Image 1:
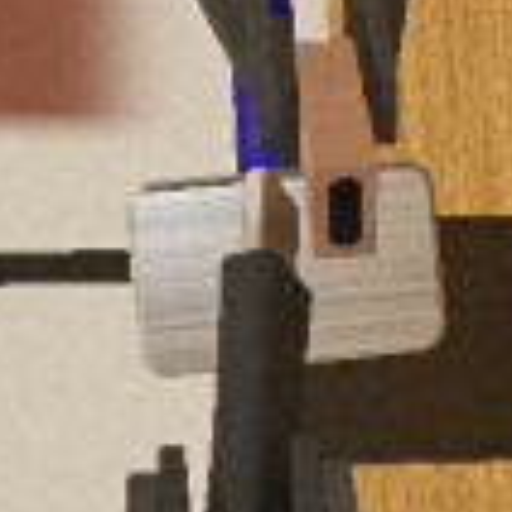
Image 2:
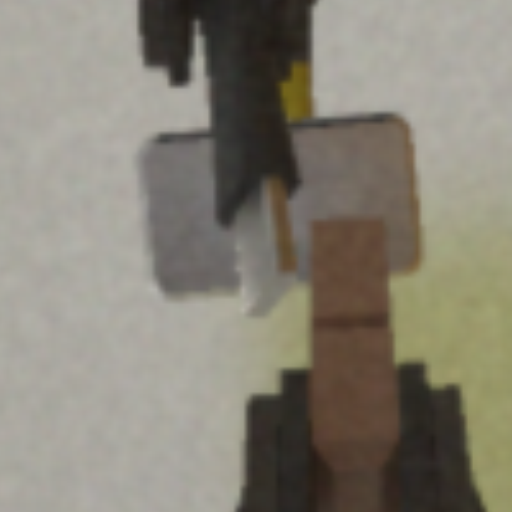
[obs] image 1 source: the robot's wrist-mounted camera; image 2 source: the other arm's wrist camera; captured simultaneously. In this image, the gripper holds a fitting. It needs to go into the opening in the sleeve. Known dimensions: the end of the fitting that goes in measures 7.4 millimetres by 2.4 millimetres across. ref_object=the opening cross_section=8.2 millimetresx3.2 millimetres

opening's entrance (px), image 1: (345, 212)
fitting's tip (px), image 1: (273, 191)
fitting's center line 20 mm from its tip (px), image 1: (260, 382)
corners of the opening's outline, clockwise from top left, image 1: (328, 178), (363, 176), (361, 245), (327, 247)
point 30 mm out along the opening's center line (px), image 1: (386, 455)
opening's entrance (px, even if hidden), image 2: (349, 268)
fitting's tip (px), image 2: (271, 295)
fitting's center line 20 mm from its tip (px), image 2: (246, 114)
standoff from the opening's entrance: 1.5 mm
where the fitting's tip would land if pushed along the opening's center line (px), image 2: (270, 308)
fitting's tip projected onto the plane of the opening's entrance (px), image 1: (272, 181)
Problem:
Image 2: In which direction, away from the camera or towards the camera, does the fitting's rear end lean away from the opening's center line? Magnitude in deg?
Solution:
14° towards
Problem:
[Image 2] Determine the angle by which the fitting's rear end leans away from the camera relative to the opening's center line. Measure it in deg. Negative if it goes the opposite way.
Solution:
-14
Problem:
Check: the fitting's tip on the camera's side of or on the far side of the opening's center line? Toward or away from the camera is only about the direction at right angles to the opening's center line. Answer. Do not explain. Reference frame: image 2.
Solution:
far side
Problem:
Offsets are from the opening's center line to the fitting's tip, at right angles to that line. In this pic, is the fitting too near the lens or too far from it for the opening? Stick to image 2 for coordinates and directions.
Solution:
Too far
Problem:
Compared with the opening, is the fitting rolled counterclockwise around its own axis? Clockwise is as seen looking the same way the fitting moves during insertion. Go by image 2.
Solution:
yes
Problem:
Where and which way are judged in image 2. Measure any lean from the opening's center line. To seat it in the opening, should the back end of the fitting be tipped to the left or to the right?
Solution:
right
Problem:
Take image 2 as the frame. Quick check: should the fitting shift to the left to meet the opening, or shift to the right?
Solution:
It should shift to the right.
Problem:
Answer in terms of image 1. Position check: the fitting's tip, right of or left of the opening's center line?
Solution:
left
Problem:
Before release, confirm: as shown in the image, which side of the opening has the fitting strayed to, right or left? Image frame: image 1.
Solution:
Left
